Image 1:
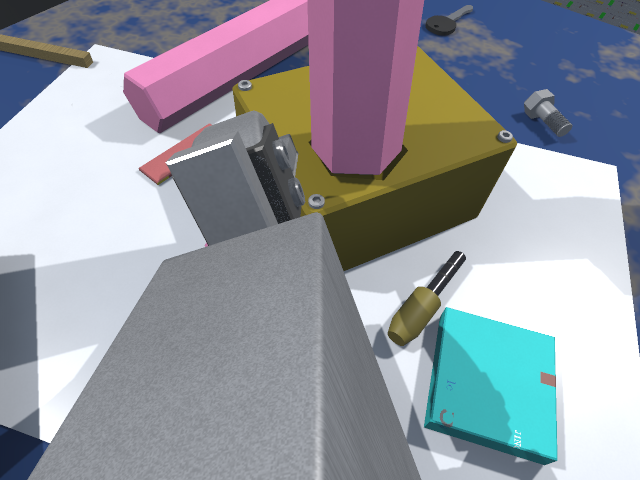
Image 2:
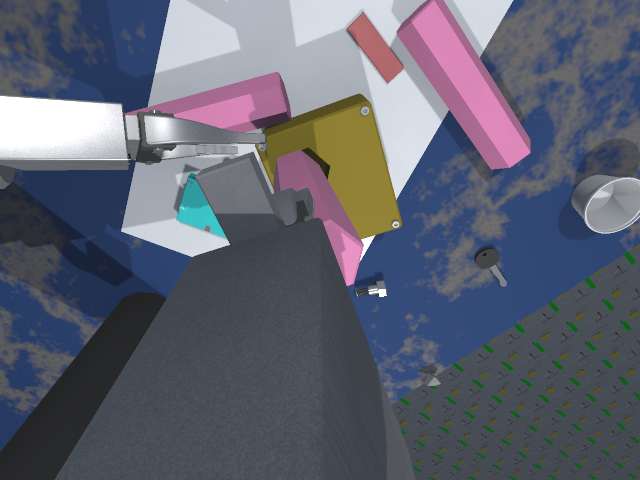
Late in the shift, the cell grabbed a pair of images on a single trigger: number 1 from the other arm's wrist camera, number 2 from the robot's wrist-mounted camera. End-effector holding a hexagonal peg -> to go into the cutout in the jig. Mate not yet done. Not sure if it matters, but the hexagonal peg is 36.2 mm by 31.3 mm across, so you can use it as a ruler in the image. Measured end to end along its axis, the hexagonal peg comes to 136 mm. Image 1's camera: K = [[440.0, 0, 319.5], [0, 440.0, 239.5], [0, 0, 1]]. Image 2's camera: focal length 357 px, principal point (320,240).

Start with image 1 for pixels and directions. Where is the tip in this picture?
(356,151)
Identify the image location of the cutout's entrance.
(358,146)
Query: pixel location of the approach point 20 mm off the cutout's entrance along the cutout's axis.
(364,107)
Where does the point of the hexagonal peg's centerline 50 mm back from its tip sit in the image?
(363,23)
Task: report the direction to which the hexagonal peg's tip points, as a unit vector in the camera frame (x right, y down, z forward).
[0.01, 0.68, 0.74]
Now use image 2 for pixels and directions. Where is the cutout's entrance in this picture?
(303,175)
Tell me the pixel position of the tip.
(296,173)
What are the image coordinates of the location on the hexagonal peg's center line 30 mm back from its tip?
(299,185)
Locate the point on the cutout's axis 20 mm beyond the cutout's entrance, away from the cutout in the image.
(302,183)
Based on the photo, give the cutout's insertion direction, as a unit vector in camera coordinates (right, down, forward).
[0.00, -0.47, 0.88]
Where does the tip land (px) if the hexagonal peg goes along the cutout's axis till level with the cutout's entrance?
(296,172)
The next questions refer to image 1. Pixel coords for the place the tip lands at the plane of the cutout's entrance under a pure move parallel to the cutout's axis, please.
(355,155)
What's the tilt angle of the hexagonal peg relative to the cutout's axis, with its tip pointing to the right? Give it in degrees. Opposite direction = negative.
4
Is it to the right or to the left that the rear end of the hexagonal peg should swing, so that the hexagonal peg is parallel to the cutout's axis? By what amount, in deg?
right, 4 degrees
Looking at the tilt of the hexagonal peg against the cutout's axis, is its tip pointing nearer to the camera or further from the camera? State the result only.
nearer
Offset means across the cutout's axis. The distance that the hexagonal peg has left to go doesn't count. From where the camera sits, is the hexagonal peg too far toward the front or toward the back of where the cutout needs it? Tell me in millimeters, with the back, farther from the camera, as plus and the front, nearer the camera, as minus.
-5.9 mm
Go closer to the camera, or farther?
Farther.
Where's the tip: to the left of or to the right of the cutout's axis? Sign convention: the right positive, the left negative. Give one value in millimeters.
-0.5
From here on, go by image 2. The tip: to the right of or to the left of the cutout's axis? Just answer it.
left
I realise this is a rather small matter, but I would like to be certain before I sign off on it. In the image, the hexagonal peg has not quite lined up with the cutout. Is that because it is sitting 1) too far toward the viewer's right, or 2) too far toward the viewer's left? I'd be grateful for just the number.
2
